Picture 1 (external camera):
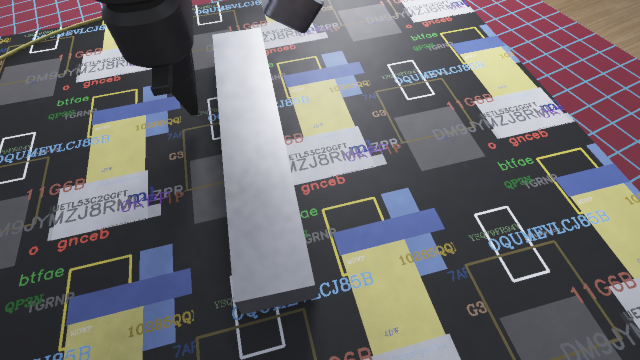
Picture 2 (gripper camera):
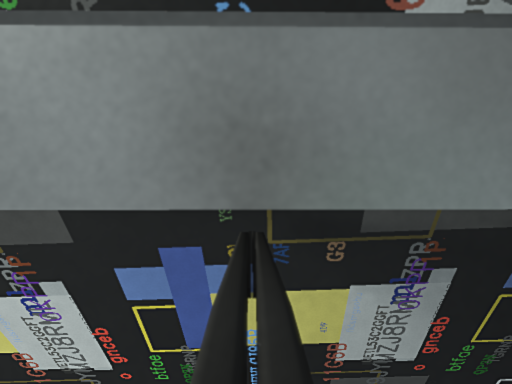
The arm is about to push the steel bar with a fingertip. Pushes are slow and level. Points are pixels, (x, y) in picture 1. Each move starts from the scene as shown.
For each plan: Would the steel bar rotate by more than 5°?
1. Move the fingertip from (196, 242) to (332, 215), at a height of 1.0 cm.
Yes
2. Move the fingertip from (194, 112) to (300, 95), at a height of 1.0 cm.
Yes
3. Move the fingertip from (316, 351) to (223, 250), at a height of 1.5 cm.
Yes
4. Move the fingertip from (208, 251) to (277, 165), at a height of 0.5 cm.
Yes
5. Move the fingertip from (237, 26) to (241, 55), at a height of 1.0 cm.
No
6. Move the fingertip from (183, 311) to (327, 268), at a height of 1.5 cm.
Yes
